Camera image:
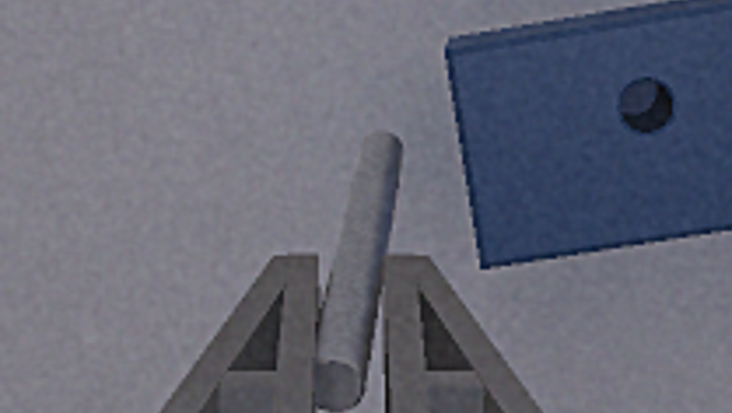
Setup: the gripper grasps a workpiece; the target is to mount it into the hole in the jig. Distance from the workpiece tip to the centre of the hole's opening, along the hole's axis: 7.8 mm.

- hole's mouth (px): (647, 107)
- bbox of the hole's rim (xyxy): [621, 81, 673, 133]
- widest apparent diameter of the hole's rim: 52 px
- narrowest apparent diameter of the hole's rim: 51 px
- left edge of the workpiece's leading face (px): (358, 151)
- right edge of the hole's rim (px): (673, 107)
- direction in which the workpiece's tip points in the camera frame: [0.07, -0.31, 0.95]
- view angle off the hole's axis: 6°
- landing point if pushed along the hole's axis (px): (385, 143)
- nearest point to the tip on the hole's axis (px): (652, 114)

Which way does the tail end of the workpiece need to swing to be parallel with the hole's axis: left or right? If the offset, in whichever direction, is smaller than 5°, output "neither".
neither

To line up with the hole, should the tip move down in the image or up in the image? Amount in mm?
up, 3.8 mm

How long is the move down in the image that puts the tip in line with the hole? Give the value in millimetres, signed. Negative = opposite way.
-3.8

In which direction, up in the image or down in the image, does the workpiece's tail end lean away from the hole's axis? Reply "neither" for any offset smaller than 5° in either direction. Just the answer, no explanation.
down
